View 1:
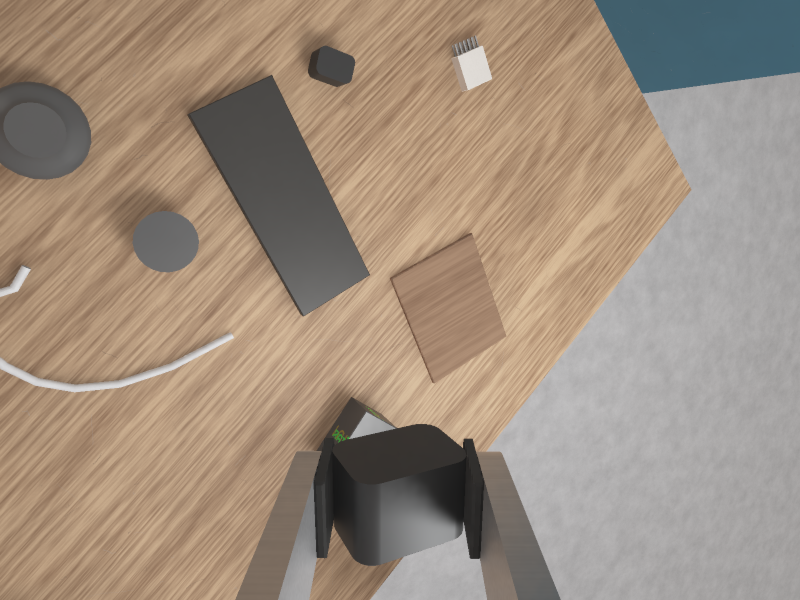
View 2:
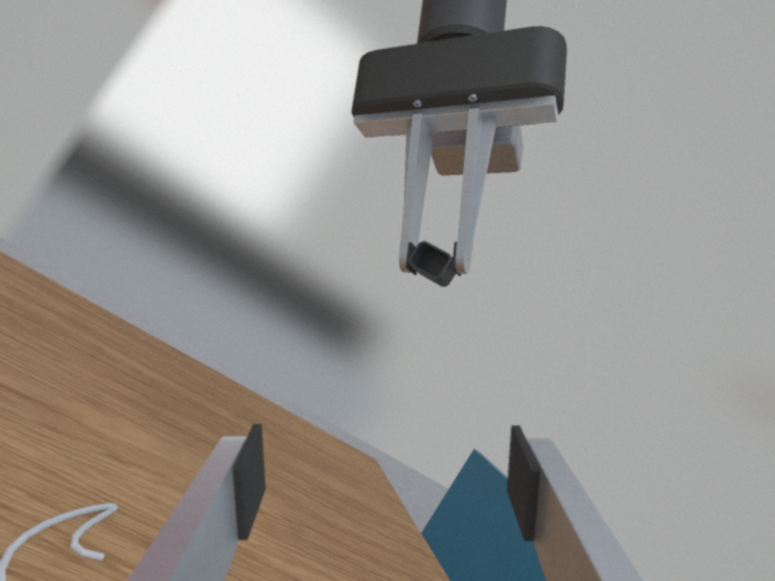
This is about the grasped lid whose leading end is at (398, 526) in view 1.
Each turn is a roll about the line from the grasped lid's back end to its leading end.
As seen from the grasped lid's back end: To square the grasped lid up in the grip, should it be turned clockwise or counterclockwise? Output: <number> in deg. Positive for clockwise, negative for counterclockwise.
27
